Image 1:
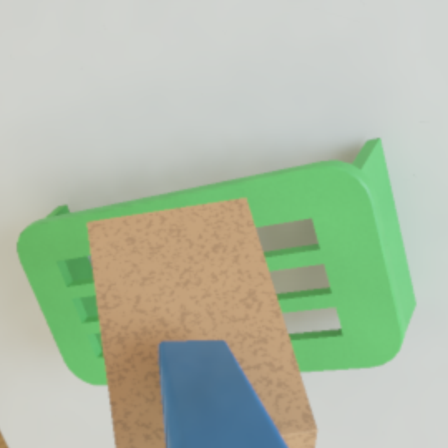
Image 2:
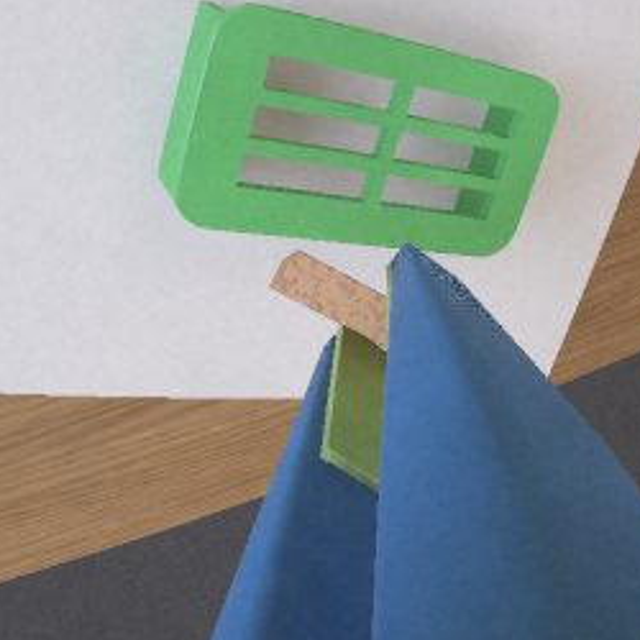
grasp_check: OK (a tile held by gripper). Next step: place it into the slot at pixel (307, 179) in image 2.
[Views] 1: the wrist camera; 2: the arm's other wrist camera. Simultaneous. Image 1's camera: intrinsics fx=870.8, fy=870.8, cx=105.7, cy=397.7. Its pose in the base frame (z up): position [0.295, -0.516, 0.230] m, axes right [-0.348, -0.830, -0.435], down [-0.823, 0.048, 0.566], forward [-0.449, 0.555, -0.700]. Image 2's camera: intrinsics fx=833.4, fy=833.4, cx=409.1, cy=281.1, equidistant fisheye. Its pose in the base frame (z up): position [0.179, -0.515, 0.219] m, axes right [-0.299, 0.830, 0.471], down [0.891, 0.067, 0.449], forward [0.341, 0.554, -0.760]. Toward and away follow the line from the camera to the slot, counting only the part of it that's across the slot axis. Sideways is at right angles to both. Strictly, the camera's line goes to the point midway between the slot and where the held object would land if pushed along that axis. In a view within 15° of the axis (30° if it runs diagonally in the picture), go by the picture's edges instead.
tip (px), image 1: (167, 221)
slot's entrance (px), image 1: (246, 244)
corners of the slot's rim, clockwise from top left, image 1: (178, 240), (311, 217), (320, 249), (188, 269)
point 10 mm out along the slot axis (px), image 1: (231, 265)
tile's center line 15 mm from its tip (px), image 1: (178, 275)
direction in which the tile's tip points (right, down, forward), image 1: [-0.10, -0.78, 0.62]
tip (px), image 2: (342, 308)
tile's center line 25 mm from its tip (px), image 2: (358, 313)
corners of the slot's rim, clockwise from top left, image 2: (244, 153), (374, 173), (365, 203), (235, 186)
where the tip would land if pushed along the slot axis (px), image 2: (296, 254)
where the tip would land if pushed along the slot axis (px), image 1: (213, 170)

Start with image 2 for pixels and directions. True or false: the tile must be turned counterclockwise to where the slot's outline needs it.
True

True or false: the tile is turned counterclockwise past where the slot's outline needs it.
False

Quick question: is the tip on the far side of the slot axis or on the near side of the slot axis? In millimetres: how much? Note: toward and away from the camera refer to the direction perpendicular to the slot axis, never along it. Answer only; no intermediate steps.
12.1 mm to the far side

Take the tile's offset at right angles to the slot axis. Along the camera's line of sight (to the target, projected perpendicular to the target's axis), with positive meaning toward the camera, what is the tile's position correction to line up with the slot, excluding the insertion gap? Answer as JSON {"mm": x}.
{"mm": 12.1}

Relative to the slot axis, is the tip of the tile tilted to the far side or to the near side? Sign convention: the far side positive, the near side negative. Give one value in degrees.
33

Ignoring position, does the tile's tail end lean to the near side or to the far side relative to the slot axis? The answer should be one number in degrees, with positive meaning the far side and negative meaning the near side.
-33
